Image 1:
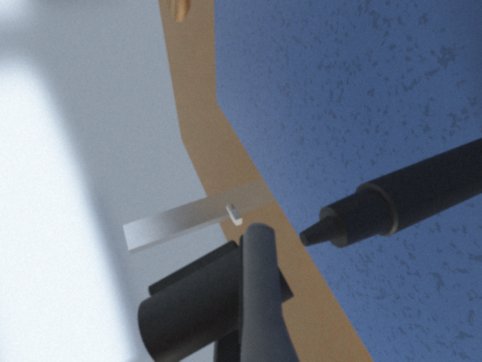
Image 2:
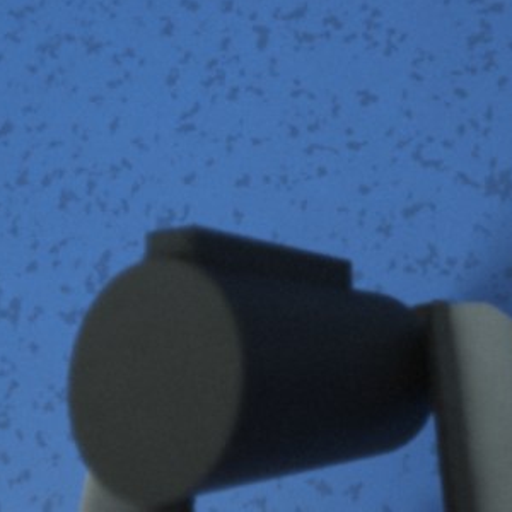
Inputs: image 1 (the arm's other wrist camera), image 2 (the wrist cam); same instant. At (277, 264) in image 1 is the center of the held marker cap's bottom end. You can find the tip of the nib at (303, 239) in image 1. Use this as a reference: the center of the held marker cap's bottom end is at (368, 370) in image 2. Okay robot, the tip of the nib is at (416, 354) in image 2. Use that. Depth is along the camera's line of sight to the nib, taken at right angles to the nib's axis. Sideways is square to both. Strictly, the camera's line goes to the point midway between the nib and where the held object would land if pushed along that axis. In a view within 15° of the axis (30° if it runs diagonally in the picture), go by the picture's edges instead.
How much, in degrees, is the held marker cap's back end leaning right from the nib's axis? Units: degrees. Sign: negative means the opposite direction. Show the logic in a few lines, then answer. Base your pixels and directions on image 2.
Leading end at (368, 370)
30 mm back along its center line: (161, 374)
If it were straight, that would be at (290, 375)
The difference has a component of 136.8 px left
At about 14.57 px/mm, that's 136.8 / 14.57 = 9.4 mm
Its back end leans asin(9.4 / 30) = 18° that way, so its leading end points right
Answer: -18
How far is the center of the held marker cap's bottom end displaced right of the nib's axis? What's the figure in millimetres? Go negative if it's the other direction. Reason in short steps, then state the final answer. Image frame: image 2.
Leading end at (368, 370), nib at (416, 354)
Gap along the axis ≈ 7.1 mm
Pushed straight on, it lands at (379, 370)
Its miss has a component of 37.2 px left
Scale that way ≈ 9.22 px/mm
Offset = 37.2 / 9.22 = 4.0 mm
Answer: -4.0
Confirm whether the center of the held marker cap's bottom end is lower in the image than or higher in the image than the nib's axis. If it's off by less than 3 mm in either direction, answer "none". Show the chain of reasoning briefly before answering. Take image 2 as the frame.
Leading end at (368, 370), nib at (416, 354)
Gap along the axis ≈ 7.1 mm
Pushed straight on, it lands at (379, 370)
Its miss has a component of 15.2 px down in the image
Scale that way ≈ 9.78 px/mm
Offset = 15.2 / 9.78 = 1.6 mm
Answer: none
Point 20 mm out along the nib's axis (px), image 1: (221, 273)
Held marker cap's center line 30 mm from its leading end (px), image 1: (162, 329)
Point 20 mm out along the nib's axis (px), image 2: (390, 352)
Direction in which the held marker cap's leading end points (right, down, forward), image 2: [0.52, 0.28, 0.81]
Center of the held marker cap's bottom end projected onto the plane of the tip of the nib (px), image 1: (303, 253)
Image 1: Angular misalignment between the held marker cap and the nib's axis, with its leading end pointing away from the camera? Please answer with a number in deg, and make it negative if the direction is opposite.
-17
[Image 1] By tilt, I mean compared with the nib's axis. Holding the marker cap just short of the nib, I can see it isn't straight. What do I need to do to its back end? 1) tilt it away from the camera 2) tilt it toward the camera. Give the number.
2
